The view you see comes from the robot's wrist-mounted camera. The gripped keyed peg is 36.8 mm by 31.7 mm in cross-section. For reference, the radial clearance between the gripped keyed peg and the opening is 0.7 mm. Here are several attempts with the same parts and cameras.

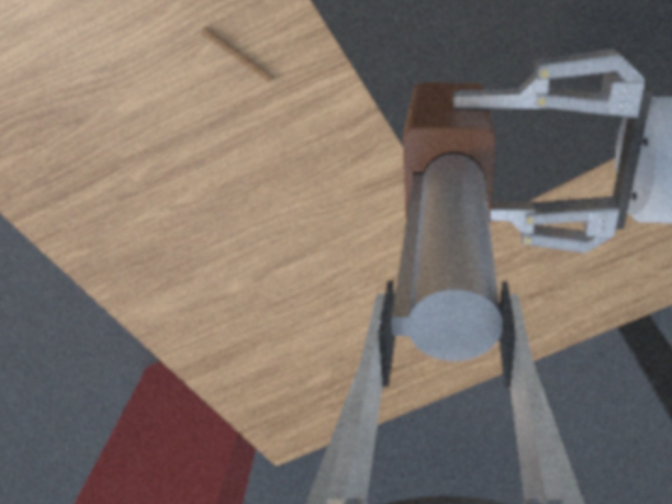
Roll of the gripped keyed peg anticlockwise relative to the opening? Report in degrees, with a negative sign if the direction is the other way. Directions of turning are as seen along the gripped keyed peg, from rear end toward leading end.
0
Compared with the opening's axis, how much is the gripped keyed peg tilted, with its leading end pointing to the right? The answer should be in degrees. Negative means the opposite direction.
0
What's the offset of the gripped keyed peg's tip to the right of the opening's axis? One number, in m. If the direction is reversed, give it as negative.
0.0000
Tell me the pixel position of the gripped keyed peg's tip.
[453, 181]
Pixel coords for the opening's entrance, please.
[453, 180]
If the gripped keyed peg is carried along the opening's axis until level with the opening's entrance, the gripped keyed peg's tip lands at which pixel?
[453, 180]
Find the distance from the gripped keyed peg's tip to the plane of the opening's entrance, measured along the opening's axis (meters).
0.0021 m

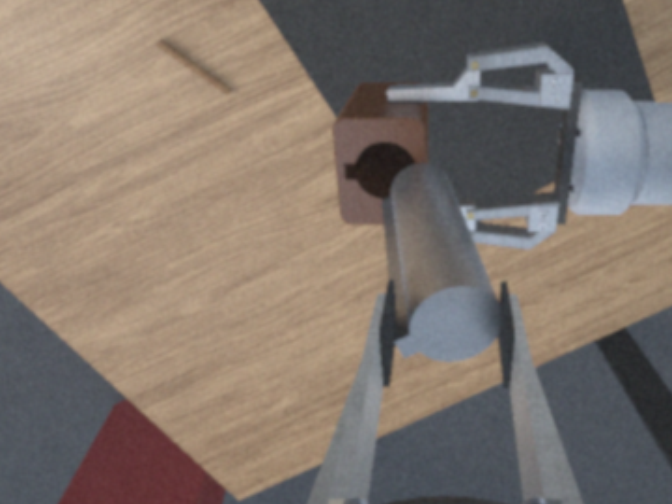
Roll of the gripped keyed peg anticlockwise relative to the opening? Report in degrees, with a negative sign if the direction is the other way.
22
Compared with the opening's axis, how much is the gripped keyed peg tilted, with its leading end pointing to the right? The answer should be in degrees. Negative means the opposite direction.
-8
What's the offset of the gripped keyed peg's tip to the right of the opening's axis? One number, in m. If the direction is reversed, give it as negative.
0.0198
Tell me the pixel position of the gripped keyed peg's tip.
[421, 191]
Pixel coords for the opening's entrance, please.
[385, 171]
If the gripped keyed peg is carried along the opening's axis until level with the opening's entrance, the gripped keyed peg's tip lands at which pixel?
[421, 187]
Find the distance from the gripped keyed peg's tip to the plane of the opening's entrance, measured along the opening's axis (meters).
0.0047 m

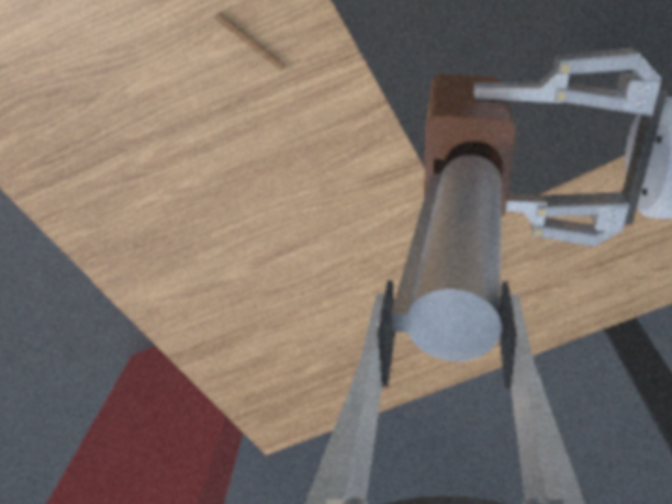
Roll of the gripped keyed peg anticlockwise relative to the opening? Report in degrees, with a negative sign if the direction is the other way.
2
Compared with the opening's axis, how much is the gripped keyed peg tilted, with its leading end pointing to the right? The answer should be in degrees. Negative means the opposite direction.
5
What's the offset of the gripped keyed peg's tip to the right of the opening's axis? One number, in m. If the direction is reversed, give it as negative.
-0.0018
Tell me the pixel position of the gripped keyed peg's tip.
[470, 183]
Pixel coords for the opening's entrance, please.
[472, 168]
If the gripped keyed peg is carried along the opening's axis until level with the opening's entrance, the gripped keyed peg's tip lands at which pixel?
[470, 173]
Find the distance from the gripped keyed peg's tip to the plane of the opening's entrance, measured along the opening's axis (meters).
0.0113 m

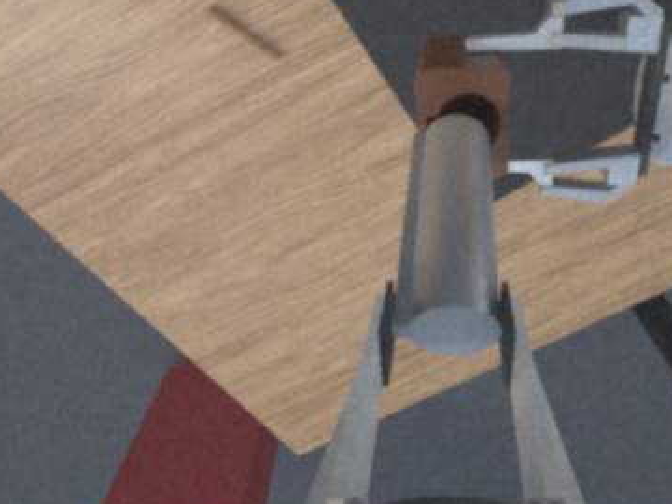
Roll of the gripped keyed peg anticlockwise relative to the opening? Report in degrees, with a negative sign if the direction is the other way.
-3
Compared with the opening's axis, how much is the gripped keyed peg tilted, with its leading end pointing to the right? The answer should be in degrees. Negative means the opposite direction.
2
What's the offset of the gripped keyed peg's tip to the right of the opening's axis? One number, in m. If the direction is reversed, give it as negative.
-0.0066
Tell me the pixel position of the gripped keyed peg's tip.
[456, 141]
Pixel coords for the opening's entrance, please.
[468, 124]
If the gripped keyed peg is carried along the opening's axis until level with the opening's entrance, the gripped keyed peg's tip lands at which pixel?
[456, 132]
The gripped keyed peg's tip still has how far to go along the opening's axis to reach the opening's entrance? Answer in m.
Unclear from this far: about 0.0000 to 0.0260 m. A closer look would settle it.

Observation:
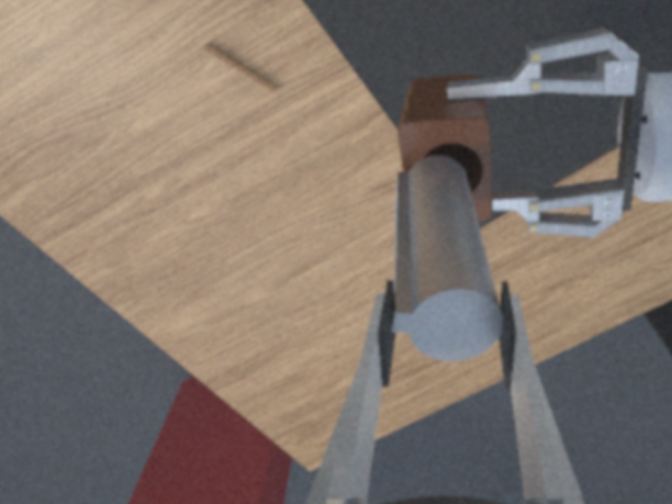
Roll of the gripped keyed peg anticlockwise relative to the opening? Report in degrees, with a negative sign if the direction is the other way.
-14
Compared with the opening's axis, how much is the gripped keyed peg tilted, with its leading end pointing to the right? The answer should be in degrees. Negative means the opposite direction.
-5
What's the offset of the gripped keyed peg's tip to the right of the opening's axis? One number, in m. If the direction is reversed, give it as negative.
-0.0077
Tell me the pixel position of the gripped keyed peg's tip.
[436, 183]
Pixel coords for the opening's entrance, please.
[451, 171]
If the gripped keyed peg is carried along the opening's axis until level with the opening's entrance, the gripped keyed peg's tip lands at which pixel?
[436, 179]
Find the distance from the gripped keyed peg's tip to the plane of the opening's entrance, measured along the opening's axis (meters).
0.0042 m
